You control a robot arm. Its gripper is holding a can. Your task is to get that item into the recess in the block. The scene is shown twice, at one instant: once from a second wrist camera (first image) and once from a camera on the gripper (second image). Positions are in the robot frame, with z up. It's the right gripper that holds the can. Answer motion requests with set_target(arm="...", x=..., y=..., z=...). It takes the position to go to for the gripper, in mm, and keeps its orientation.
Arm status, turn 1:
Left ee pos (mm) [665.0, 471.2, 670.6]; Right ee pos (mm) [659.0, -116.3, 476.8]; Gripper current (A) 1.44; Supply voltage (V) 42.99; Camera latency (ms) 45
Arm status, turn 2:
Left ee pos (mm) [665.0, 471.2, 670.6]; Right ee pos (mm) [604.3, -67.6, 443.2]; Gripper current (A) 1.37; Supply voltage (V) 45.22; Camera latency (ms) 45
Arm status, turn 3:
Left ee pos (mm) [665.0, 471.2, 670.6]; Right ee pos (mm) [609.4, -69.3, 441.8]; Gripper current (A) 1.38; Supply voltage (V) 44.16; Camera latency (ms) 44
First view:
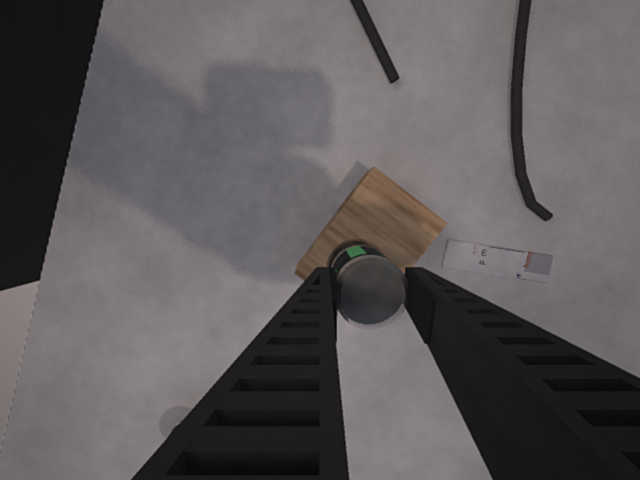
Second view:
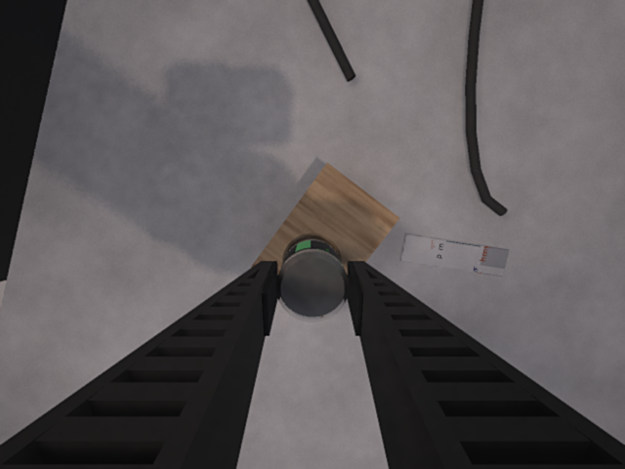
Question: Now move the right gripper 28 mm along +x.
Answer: set_target(arm="right", x=637.4, y=-69.3, z=441.8)
